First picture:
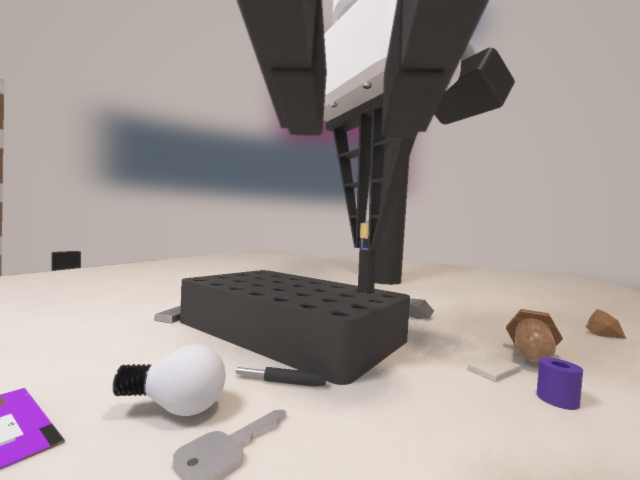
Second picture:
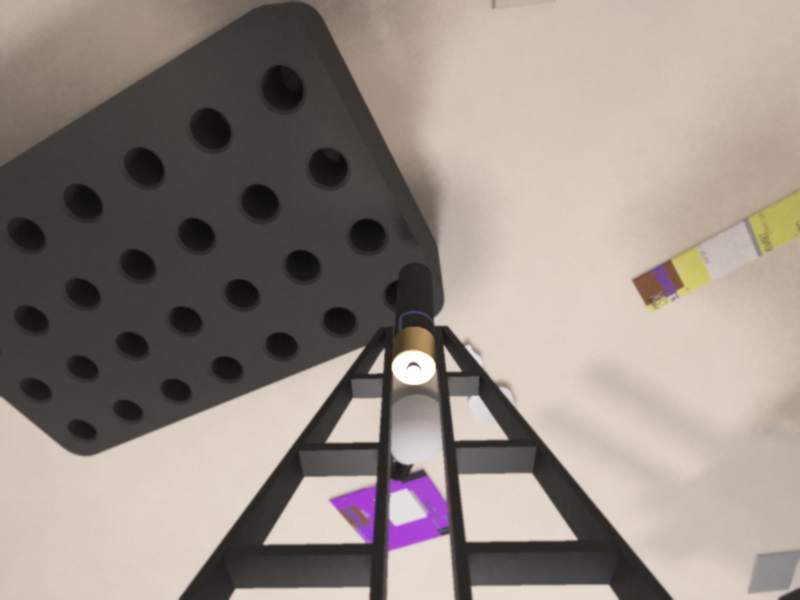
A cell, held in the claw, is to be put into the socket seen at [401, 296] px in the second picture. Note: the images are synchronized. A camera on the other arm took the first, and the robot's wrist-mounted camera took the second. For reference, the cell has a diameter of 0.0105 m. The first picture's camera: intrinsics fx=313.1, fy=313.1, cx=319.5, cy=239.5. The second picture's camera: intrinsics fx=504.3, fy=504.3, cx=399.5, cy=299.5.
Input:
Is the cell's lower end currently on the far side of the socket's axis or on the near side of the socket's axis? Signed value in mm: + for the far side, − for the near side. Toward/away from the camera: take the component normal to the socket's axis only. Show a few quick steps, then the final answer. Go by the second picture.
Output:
The second picture: tip at [415, 276], socket at [401, 296]
The first picture: tip at [365, 292], socket at [341, 313]
Let g be the gap along the axis, d the offset away from the second picture's camera, and s the offset to the right in the second picture
s ≈ 4.5 mm
In the second picture it looks -6.0 mm out along the axis: 0.52 g + 0.85 d - 0.02 s = -6.0
In the first picture it looks 13.9 mm out along the axis: 0.97 g - 0.14 d - 0.22 s = 13.9
Solving: g = 13.2 mm, d = -15.0 mm
Answer: -15.0
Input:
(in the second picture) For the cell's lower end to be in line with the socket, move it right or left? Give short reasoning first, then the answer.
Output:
Tip at [415, 276], socket at [401, 296]
Gap along the axis ≈ 13.1 mm
Pushed straight in, it lands at [414, 257]
Its miss has a component of 13.4 px right
Scale that way ≈ 2.95 px/mm
Offset = 13.4 / 2.95 = 4.5 mm
Answer: Left
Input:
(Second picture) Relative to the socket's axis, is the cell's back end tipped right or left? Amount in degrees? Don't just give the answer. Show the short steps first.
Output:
Tip at [415, 276]
30 mm back along its center line: [414, 333]
If it were straight, that would be at [417, 333]
The difference has a component of 3.1 px left
At about 3.87 px/mm, that's 3.1 / 3.87 = 0.8 mm
Its back end leans asin(0.8 / 30) = 2° that way, so its tip points right
Answer: Left, 2°
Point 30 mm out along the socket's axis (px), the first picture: [343, 265]
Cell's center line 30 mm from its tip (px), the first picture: [367, 245]
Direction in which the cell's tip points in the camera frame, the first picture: [-0.04, 1.00, 0.02]
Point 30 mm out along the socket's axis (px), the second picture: [401, 348]
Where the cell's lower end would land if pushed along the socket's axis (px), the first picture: [364, 313]
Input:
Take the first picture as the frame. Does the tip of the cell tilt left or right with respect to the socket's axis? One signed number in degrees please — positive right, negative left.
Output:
1
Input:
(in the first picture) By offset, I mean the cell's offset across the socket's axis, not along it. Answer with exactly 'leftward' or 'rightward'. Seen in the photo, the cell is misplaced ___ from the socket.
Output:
rightward
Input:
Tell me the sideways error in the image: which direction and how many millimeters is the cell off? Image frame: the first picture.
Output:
Right, 14.7 mm
